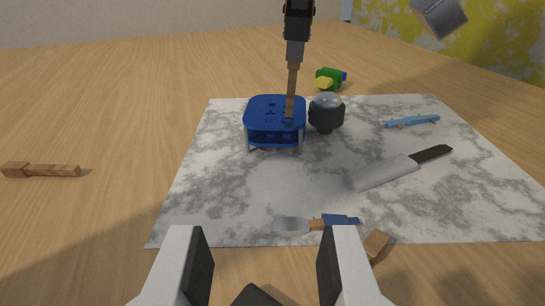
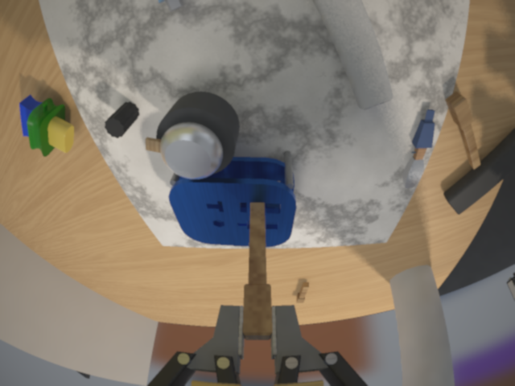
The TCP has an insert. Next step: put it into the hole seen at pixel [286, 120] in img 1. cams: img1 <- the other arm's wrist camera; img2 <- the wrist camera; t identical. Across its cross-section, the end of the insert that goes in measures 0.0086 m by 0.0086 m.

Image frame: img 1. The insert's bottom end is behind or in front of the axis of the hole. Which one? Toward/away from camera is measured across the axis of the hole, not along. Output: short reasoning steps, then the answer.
Img 1: tip at (288, 115), hole at (286, 120)
Img 2: tip at (257, 206), hole at (272, 208)
Let g be the gap along the axis, d the offset away from img 1's camera, and s the offset to the right in img 1
s ≈ 2.5 mm
In img 1 it looks 5.2 mm out along the axis: 0.87 g + 0.49 d = 5.2
In img 2 it looks -9.5 mm across the axis (right is positive): -1.0 d - 0.02 s = -9.5
Solving: g = 0.7 mm, d = 9.4 mm
Final answer: behind
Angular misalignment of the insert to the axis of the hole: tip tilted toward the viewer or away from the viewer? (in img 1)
away
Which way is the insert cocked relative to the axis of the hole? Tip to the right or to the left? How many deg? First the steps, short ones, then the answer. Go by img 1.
Tip at (288, 115)
50 mm back along its center line: (293, 71)
If it were straight, that would be at (288, 70)
The difference has a component of 4.1 px to the right
At about 1.02 px/mm, that's 4.1 / 1.02 = 4.0 mm
Its rear end leans asin(4.0 / 50) = 5° that way, so its tip points to the left
Final answer: 5 degrees left
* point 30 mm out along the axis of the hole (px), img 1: (286, 94)
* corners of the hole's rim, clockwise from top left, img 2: (265, 203), (281, 203), (280, 213), (264, 213)
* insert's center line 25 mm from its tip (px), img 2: (257, 239)
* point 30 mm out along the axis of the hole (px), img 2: (272, 250)
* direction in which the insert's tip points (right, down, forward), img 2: [0.00, -0.67, 0.75]
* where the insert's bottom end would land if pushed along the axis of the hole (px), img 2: (257, 206)
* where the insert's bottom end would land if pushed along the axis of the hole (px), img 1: (288, 116)
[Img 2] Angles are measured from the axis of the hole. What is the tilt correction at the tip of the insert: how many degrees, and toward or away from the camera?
5° toward the camera
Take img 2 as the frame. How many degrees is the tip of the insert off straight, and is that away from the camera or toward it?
5°, away from the camera
